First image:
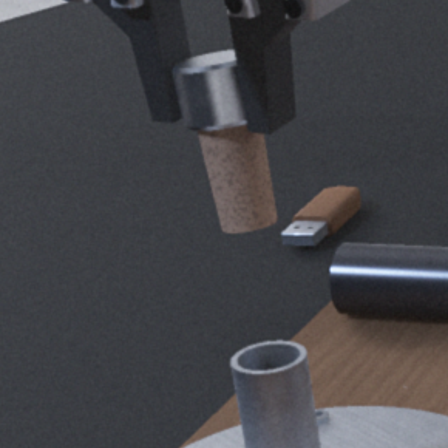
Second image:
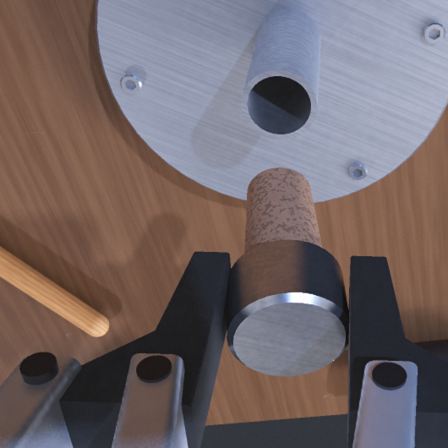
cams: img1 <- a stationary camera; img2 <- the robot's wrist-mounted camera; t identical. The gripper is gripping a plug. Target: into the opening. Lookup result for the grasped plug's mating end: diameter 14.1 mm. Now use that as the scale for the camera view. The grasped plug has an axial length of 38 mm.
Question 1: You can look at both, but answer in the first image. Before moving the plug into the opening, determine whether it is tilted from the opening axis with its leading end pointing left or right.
Right

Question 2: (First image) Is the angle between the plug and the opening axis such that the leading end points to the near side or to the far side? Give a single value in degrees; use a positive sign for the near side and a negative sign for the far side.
6.9

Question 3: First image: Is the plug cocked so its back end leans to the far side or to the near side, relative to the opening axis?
Far side

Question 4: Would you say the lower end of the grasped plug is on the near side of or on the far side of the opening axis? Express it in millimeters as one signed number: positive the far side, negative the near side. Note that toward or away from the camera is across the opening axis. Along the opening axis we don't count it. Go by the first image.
3.9

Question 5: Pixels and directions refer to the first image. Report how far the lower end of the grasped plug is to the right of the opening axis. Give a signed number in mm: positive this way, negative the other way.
0.5
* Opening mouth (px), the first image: (268, 357)
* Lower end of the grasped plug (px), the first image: (249, 224)
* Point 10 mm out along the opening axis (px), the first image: (262, 317)
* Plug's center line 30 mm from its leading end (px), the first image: (222, 95)
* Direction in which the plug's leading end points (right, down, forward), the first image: [0.16, 0.93, 0.33]
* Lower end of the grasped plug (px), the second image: (279, 193)
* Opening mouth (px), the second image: (279, 106)
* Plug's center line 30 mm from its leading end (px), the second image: (287, 302)
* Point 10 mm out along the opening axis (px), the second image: (276, 126)
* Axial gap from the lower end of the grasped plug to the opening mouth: 31.5 mm
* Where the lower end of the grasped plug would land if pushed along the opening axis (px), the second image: (288, 119)
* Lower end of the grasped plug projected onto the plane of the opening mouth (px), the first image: (269, 349)

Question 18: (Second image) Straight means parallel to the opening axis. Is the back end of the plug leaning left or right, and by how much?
Right, 6.9°
